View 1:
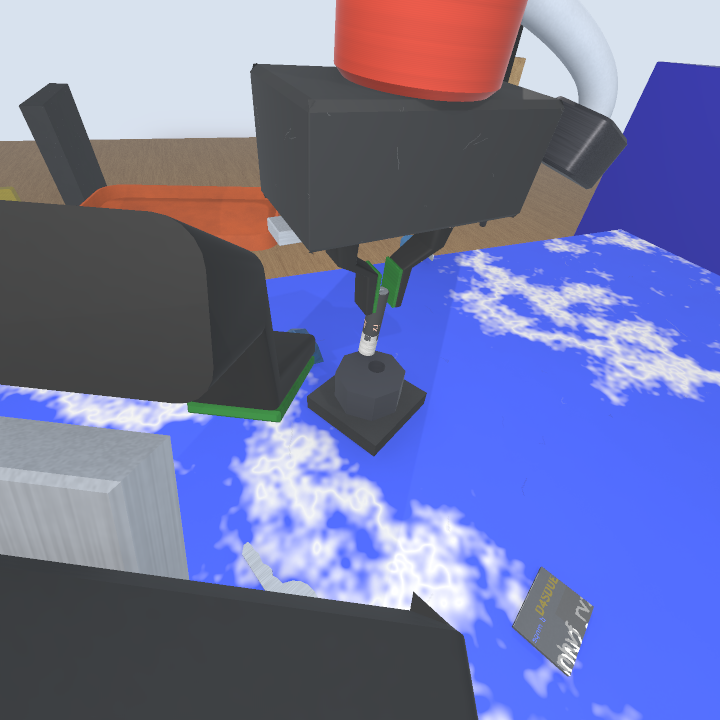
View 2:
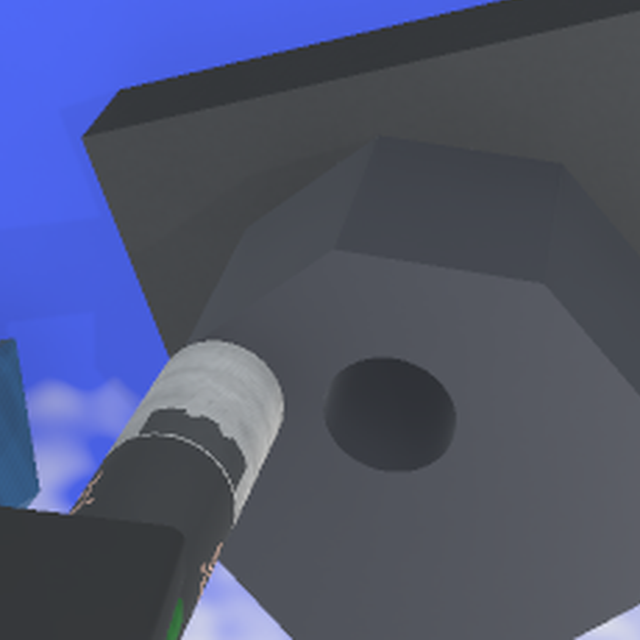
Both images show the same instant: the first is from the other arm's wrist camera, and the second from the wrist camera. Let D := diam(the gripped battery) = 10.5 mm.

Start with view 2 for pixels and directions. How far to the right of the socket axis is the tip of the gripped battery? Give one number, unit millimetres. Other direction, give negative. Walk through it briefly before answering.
Tip at (221, 398), socket at (389, 415)
Gap along the axis ≈ 1.7 mm
Pushed straight in, it lands at (226, 386)
Its miss has a component of 162.7 px to the left
Scale that way ≈ 12.33 px/mm
Offset = 162.7 / 12.33 = 13.2 mm
Answer: -13.2
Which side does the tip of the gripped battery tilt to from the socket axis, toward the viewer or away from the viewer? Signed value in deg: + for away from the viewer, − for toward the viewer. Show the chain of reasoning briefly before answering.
If it were straight, the gripped battery would be seen about 38° from end-on
It's seen about 32° from end-on
Its back end leans 38 - 32 = 6° toward the viewer, so its tip points away from the viewer
Answer: 6
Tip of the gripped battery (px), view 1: (366, 351)
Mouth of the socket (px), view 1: (376, 366)
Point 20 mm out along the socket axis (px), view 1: (379, 341)
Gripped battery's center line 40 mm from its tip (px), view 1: (378, 296)
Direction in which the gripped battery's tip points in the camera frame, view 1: [-0.17, 0.77, 0.62]
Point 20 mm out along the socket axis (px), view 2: (340, 588)
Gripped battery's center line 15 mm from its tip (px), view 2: (164, 499)
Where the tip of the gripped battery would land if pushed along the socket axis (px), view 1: (366, 353)
